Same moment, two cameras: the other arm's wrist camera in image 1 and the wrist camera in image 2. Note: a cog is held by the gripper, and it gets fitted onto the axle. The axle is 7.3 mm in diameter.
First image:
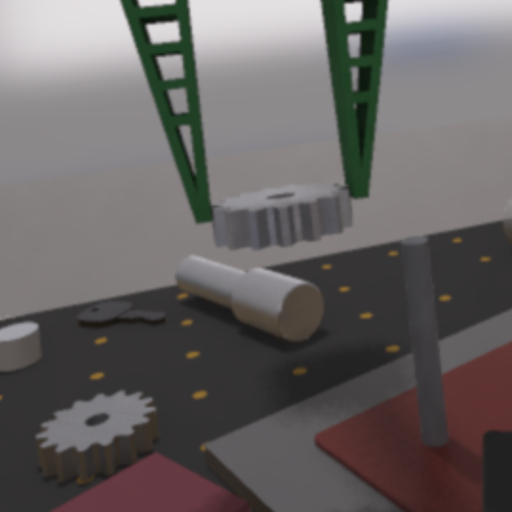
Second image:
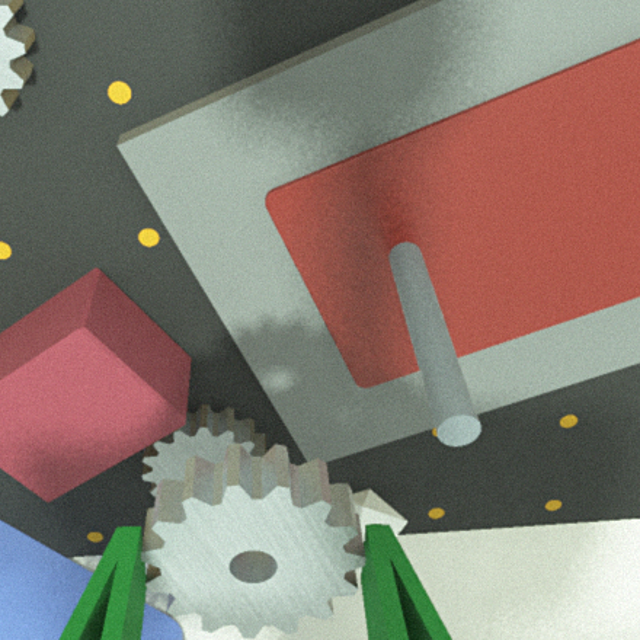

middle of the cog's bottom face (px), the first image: (284, 231)
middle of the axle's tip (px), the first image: (414, 240)
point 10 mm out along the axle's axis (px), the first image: (410, 203)
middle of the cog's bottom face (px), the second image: (252, 523)
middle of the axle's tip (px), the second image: (459, 430)
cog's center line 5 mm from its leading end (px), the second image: (253, 547)
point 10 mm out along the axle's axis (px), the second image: (473, 476)
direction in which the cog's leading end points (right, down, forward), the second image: [-0.01, -0.51, 0.86]
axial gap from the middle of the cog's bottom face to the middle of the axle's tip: 10.6 mm
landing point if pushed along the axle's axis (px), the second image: (252, 474)
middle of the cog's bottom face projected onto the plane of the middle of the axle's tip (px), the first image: (289, 274)
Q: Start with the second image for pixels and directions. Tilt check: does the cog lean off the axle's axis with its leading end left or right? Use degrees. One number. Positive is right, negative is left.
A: -0.7
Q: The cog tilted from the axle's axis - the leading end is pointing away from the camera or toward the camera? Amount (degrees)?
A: away, 4.2°
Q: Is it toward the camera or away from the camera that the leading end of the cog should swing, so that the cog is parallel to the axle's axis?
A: toward
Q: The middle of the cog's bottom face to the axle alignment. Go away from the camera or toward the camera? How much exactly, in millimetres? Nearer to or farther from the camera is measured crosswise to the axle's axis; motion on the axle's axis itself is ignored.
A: toward, 4.0 mm
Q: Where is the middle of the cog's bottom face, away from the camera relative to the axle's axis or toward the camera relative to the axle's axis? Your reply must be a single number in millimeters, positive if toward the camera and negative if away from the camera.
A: -4.0
